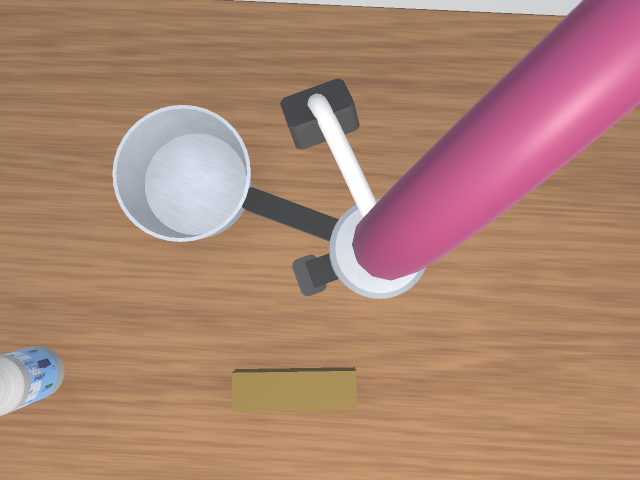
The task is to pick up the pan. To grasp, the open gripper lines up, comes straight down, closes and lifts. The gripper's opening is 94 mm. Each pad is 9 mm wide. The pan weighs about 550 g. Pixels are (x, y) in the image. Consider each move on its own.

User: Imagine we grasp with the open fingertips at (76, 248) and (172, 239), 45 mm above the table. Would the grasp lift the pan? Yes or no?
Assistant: No

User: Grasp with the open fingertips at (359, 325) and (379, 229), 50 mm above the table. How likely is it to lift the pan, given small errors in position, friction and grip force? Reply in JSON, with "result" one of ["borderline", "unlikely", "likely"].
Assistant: {"result": "unlikely"}
